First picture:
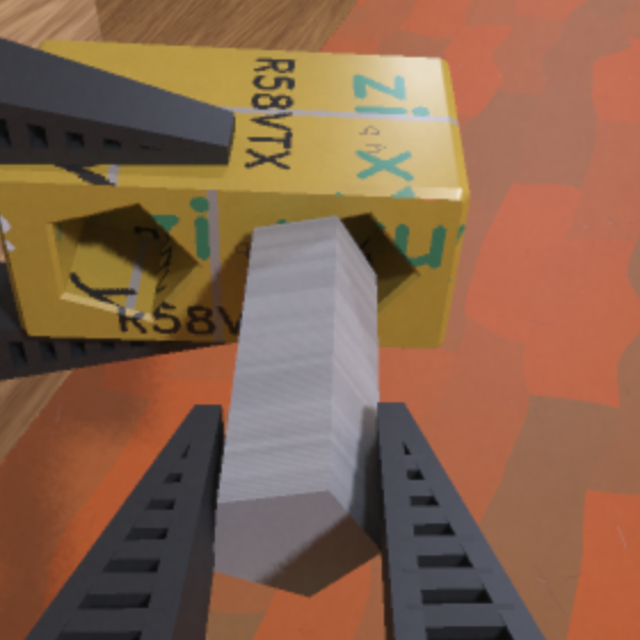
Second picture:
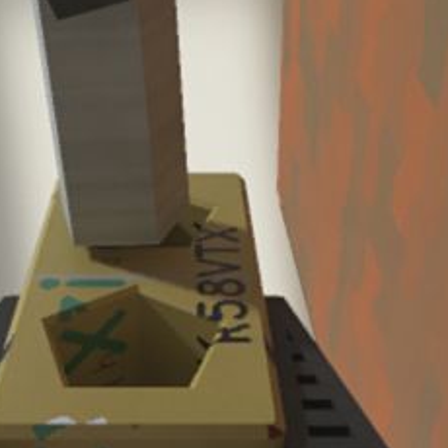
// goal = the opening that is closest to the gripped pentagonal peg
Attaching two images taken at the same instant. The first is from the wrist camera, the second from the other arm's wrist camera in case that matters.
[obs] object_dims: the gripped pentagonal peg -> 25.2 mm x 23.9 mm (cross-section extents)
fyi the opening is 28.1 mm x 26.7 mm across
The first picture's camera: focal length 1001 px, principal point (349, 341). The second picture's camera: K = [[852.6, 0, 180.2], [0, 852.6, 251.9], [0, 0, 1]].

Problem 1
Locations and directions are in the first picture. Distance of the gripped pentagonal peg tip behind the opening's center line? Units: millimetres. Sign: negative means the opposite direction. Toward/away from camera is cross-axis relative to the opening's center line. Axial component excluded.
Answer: -3.8
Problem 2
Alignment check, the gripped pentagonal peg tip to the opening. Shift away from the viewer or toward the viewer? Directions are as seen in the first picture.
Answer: Away
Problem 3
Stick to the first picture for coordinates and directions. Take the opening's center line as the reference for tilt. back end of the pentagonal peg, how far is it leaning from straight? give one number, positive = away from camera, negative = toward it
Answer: -4°
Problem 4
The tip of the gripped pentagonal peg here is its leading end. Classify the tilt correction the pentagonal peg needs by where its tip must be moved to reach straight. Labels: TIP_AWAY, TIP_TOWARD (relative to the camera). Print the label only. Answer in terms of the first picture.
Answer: TIP_TOWARD
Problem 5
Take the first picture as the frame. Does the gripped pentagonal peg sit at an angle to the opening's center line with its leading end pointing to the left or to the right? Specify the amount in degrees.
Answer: Right, 1 deg
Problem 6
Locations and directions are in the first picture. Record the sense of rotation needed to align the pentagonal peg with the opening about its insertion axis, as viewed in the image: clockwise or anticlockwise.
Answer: anticlockwise
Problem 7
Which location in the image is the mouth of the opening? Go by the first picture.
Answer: (339, 272)
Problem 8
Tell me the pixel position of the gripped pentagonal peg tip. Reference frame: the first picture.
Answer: (307, 267)
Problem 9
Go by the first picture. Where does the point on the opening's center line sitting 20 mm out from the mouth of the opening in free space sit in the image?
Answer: (340, 346)
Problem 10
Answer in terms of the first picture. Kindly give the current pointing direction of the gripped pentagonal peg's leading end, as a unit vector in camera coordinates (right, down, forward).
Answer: [0.01, -0.67, 0.75]
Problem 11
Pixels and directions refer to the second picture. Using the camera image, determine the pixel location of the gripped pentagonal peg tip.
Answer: (123, 217)
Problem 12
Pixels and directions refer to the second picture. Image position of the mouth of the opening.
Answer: (143, 216)
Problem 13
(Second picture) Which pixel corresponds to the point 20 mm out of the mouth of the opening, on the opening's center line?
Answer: (141, 121)
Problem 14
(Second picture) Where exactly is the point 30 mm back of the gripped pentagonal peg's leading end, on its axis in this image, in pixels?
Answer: (106, 65)
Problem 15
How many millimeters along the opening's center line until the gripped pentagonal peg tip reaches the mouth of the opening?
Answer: 2.9 mm
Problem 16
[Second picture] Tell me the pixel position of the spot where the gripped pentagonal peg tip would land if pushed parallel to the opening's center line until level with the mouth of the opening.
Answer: (124, 230)
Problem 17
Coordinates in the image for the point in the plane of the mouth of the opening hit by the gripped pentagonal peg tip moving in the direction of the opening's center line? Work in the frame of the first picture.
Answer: (307, 257)
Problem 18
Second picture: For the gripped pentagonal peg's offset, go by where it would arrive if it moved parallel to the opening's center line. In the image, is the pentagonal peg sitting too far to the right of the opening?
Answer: No
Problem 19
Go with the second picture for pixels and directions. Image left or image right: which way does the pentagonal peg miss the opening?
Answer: Image left
